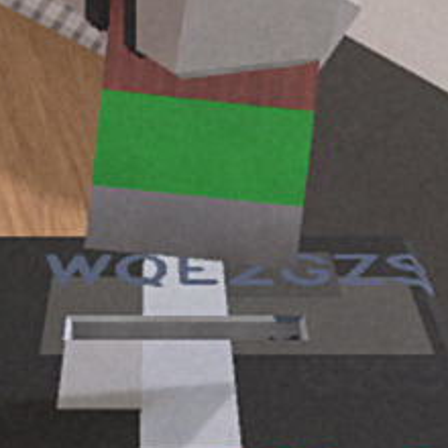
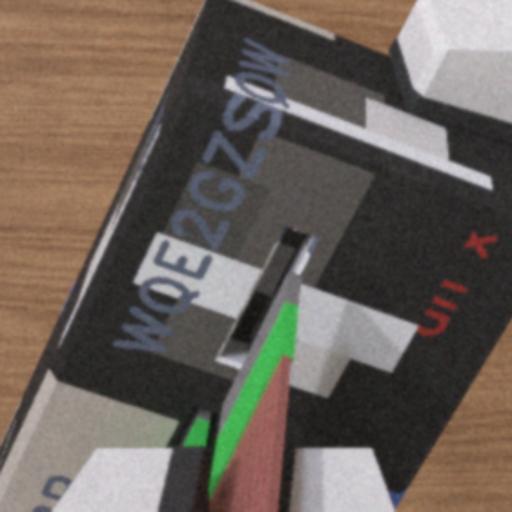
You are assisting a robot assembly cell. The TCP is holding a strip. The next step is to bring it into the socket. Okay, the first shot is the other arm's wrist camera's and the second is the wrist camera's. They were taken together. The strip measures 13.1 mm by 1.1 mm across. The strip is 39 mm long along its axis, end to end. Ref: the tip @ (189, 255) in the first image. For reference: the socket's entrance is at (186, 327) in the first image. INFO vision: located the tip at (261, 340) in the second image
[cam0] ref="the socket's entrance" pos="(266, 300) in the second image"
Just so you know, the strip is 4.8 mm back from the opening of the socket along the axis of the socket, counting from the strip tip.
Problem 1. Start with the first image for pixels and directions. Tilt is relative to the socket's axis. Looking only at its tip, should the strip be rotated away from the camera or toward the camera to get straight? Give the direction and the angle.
Away from the camera, 2°

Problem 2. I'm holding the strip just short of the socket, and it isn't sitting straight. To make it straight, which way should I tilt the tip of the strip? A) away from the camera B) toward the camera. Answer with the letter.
A

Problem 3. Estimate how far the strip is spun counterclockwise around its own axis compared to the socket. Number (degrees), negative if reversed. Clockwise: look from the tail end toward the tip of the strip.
0

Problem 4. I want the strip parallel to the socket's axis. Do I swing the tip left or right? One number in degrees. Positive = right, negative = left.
+6

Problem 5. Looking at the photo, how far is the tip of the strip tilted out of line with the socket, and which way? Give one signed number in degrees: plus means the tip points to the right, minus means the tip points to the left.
-6°
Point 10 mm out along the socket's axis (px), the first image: (186, 174)
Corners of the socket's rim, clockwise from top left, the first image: (71, 317), (299, 317), (303, 337), (69, 337)
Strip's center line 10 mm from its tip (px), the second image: (250, 429)
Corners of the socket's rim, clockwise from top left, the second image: (286, 229), (314, 239), (246, 368), (219, 358)
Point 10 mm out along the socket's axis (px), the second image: (254, 393)
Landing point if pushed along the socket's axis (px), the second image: (267, 298)
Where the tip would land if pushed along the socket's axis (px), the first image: (189, 327)

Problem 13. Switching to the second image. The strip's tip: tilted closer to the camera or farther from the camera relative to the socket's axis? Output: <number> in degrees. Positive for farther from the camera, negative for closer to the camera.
+6

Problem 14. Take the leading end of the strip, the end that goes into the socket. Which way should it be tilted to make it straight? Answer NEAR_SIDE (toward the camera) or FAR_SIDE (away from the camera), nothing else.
NEAR_SIDE
